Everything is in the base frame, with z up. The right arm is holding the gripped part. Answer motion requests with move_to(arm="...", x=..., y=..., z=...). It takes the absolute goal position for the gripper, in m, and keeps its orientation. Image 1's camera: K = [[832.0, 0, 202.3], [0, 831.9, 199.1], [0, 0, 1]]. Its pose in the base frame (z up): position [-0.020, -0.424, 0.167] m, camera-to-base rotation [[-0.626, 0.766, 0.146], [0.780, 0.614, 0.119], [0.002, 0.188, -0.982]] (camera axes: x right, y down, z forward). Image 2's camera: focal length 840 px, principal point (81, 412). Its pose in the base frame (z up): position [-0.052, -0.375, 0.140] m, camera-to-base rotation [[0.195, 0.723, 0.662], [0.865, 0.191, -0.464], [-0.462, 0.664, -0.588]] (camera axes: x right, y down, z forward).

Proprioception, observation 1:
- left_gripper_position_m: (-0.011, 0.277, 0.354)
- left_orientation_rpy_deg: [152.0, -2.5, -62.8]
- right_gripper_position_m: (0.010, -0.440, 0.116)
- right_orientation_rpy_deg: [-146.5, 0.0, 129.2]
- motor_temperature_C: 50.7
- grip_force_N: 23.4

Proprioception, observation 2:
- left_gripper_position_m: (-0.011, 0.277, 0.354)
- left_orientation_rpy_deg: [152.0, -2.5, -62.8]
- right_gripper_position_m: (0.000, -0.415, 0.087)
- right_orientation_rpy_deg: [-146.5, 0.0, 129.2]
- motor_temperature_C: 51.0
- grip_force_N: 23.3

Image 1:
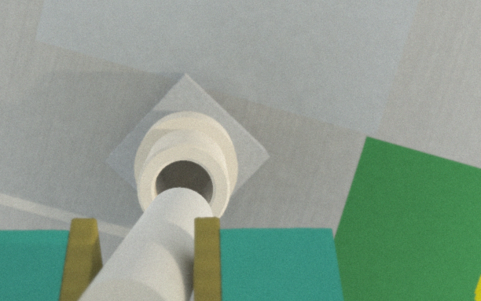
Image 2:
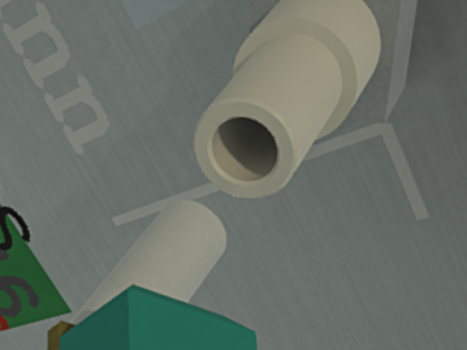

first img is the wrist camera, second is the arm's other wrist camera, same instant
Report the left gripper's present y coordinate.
0.277
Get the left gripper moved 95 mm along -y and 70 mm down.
move_to(arm="left", x=-0.011, y=0.182, z=0.284)
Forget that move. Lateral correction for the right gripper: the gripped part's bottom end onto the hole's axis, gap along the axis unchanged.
move_to(arm="right", x=-0.001, y=-0.415, z=0.087)
